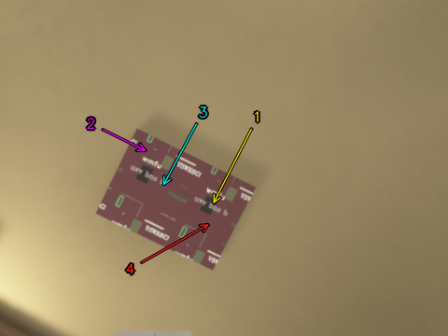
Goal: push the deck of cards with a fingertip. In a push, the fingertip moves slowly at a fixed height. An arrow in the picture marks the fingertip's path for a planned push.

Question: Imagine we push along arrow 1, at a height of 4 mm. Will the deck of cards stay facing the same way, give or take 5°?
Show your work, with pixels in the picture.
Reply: The push goes from [251, 128] to [213, 202].
In the picture, it goes mostly down.
The center of mass is at [173, 199].
The push's line passes right of the center of mass.
Pushing down, right of the center of mass, turns it clockwise.
Answer: No
